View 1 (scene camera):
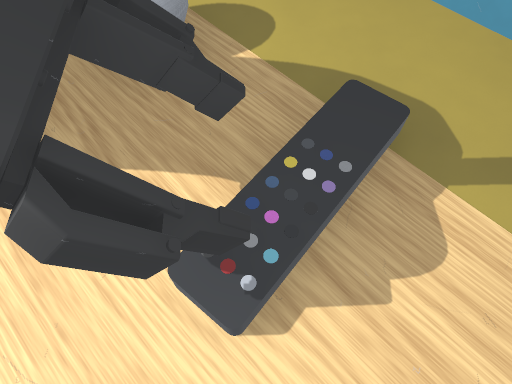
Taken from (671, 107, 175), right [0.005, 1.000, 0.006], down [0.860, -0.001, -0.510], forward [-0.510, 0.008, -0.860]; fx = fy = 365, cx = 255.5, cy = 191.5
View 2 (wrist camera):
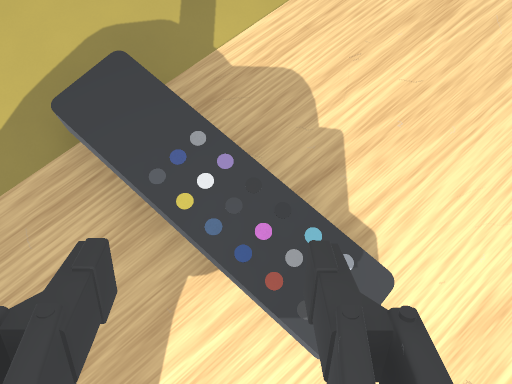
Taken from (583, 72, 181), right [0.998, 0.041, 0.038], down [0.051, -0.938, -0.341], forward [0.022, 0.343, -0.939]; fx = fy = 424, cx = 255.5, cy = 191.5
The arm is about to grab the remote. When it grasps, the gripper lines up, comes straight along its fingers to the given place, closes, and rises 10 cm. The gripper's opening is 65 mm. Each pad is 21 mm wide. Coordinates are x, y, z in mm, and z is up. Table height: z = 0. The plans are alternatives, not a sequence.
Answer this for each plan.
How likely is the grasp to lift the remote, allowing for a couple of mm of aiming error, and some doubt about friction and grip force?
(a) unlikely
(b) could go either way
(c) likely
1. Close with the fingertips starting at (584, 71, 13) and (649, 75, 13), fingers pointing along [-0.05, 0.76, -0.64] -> a
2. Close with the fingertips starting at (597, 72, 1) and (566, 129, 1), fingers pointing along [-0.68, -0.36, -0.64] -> a
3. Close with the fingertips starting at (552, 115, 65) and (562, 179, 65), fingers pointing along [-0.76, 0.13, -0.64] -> a
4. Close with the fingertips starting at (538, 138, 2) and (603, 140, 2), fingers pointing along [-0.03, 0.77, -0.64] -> a
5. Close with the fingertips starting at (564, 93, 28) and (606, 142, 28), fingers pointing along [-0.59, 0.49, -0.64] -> a
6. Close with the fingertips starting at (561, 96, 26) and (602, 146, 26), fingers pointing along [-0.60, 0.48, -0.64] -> a
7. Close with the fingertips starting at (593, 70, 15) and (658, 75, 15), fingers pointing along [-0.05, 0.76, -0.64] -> a
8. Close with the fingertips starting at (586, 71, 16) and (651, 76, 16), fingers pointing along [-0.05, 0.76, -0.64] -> a
